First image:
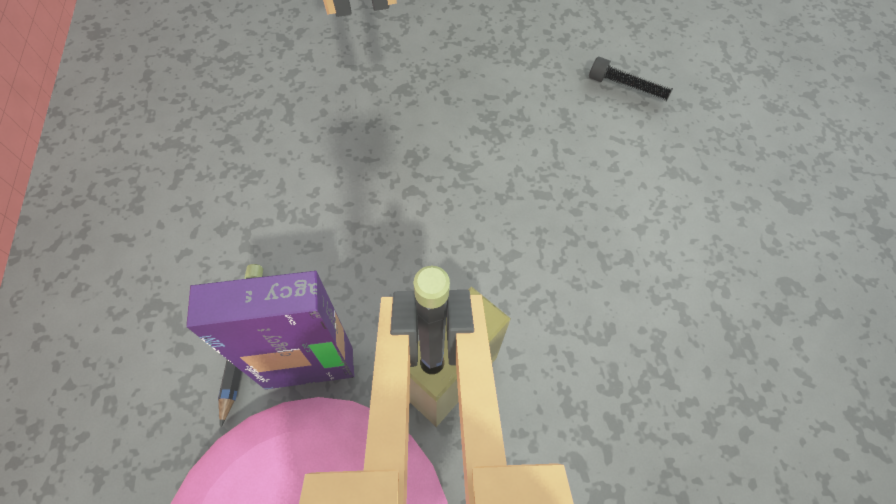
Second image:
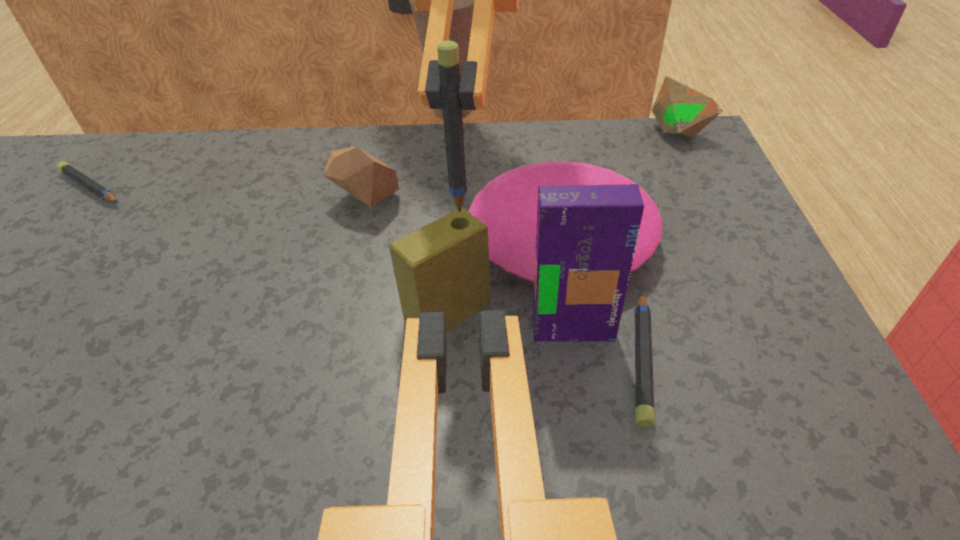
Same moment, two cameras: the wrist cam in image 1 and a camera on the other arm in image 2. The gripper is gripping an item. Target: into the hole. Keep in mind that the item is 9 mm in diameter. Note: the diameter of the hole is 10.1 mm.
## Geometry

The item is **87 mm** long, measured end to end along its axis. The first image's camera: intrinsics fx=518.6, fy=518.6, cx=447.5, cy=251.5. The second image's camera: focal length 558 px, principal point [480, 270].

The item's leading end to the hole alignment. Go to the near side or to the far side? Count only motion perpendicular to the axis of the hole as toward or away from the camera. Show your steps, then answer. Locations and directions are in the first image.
The first image: lower end at [432, 365], hole at [432, 362]
The second image: lower end at [459, 212], hole at [459, 223]
Let g be the gap along the axis, d the offset away from the first image's camera, and s the offset to the right in the first image
s ≈ 0.1 mm
In the first image it looks -1.0 mm out along the axis: 0.27 g + 0.96 d = -1.0
In the second image it looks 6.0 mm out along the axis: 0.77 g - 0.62 d + 0.13 s = 6.0
Solving: g = 5.7 mm, d = -2.6 mm
So: Far side
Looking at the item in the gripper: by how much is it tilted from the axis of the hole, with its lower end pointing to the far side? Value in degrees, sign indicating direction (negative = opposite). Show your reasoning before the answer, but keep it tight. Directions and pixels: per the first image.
If it were straight, the item would be seen about 16° from end-on
It's seen about 13° from end-on
Its tail end leans 16 - 13 = 3° to the near side, so its lower end points to the far side
So: +3
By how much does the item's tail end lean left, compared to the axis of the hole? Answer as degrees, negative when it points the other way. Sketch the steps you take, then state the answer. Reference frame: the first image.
Lower end at [432, 365]
50 mm back along its center line: [432, 326]
If it were straight, that would be at [431, 321]
The difference has a component of 0.4 px right
At about 3.2 px/mm, that's 0.4 / 3.2 = 0.1 mm
Its tail end leans asin(0.1 / 50) = 0° that way
So: 0
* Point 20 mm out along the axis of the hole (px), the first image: [431, 347]
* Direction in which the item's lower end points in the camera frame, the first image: [-0.02, 0.44, 0.90]
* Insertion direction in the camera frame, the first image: [-0.02, 0.47, 0.88]
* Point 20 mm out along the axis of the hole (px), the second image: [457, 192]
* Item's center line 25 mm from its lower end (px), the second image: [456, 171]
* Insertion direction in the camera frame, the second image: [0.04, 0.72, 0.70]
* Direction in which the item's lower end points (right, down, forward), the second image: [0.04, 0.74, 0.67]
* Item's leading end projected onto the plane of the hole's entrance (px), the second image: [460, 220]
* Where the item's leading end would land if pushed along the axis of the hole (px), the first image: [432, 368]
